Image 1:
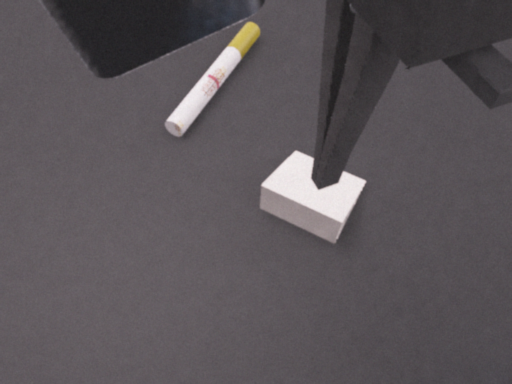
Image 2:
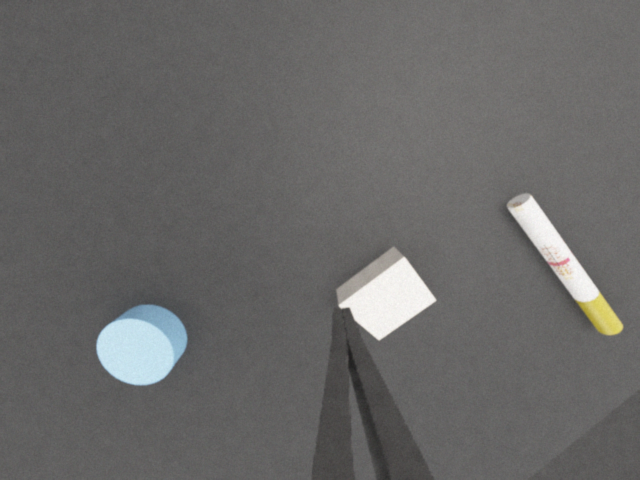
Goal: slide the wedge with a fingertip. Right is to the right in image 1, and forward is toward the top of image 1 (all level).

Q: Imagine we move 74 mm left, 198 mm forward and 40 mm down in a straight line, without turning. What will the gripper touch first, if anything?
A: Nothing
